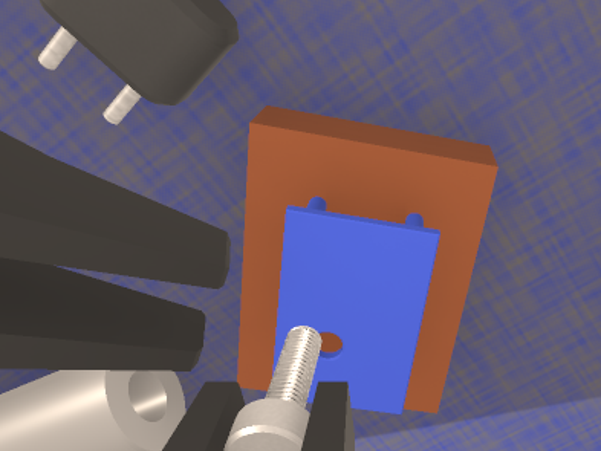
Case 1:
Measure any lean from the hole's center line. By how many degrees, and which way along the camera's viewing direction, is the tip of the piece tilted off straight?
2° toward the camera
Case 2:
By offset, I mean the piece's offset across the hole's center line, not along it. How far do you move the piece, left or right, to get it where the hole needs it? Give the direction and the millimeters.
5.7 mm right
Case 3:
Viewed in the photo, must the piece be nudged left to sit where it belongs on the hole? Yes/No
No
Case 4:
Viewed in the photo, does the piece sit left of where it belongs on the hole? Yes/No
Yes
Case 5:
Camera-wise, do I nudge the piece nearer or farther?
farther
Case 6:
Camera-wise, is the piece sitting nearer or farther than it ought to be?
nearer
